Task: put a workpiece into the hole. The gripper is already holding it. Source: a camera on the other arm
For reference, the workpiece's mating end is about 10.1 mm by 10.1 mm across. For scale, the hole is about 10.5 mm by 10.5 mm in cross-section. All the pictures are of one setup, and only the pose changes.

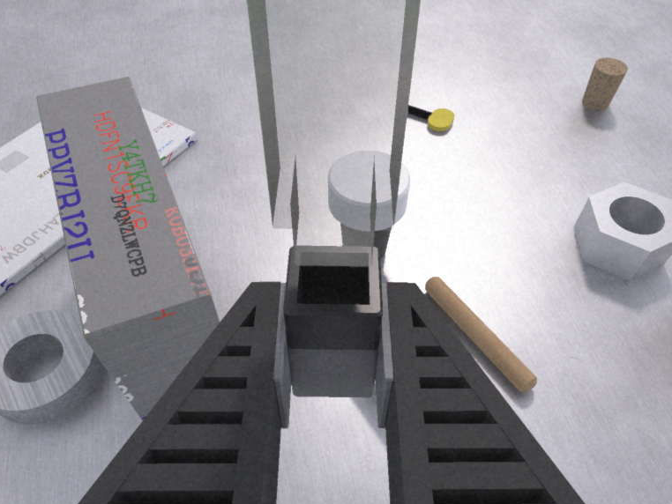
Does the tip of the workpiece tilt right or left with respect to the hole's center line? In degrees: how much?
0°
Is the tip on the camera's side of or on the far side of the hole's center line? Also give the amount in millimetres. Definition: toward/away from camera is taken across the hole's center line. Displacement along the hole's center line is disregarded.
0.0 mm
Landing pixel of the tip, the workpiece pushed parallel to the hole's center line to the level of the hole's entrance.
(333, 277)

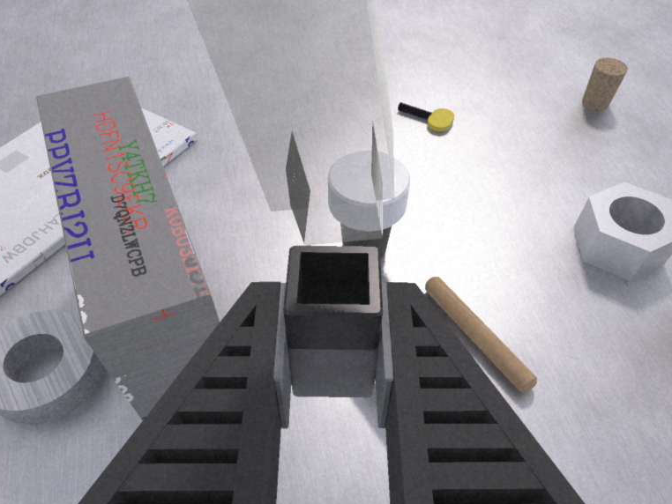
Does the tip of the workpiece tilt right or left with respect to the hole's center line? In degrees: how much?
11° right
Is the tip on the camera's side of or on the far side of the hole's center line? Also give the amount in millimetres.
0.6 mm to the far side
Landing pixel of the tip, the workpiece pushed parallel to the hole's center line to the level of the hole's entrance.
(343, 274)

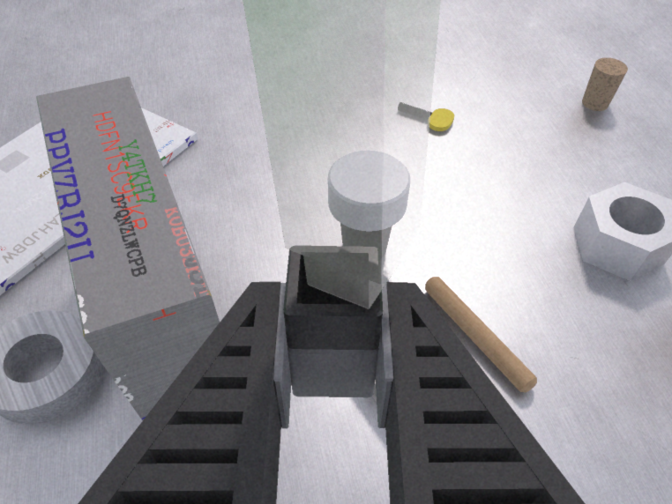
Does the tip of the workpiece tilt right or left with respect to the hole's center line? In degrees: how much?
3° right
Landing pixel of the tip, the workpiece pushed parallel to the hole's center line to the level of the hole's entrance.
(354, 277)

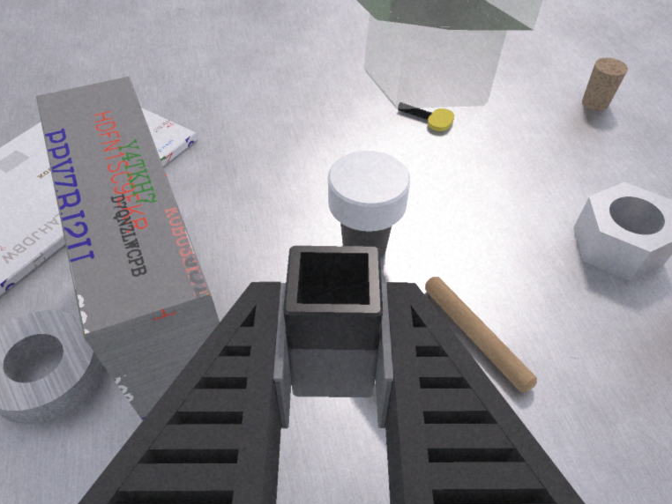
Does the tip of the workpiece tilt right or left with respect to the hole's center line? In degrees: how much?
3° left
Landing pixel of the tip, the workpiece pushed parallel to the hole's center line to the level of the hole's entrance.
(397, 278)

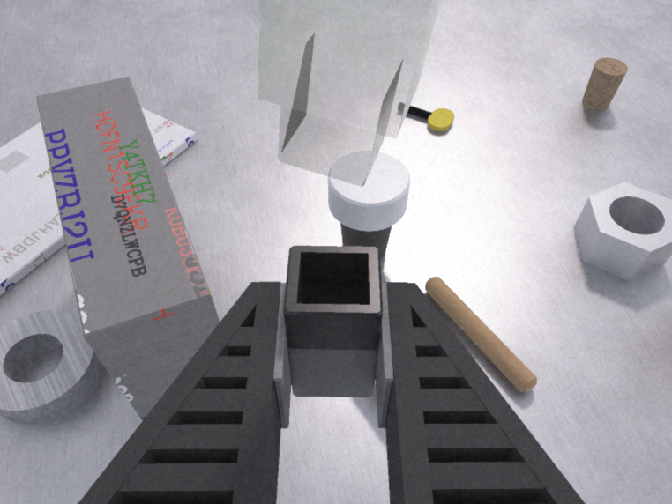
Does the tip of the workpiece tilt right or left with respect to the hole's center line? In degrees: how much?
8° left
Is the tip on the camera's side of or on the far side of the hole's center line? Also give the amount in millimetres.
0.1 mm to the camera's side
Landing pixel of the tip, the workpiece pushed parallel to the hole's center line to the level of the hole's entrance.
(332, 277)

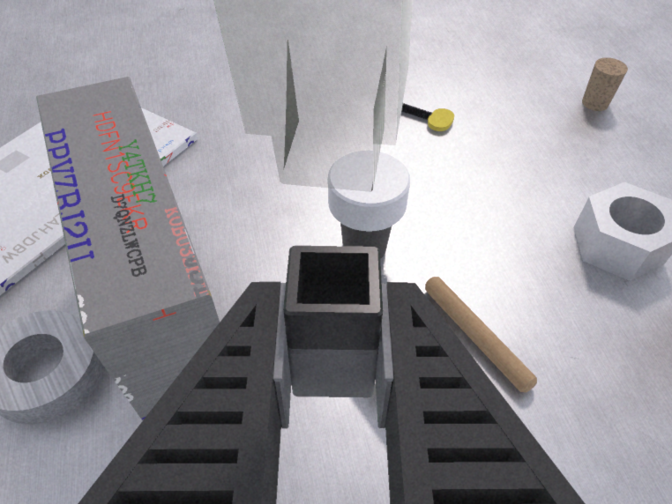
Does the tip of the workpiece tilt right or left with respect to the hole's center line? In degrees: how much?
3° right
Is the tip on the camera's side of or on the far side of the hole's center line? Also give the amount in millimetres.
2.8 mm to the camera's side
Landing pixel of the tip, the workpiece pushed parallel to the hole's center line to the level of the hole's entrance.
(333, 291)

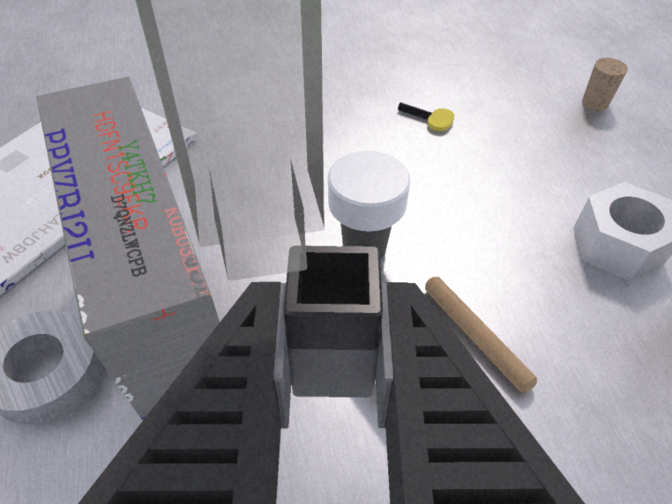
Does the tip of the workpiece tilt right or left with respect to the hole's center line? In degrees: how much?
0°
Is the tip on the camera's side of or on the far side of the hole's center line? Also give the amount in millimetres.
1.5 mm to the camera's side
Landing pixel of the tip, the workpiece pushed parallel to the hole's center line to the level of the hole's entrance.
(268, 288)

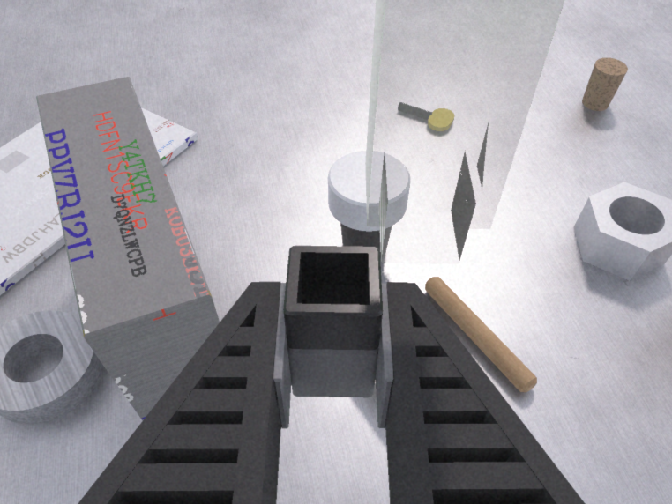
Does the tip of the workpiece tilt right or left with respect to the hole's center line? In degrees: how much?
1° left
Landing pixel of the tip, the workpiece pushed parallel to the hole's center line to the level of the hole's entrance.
(409, 281)
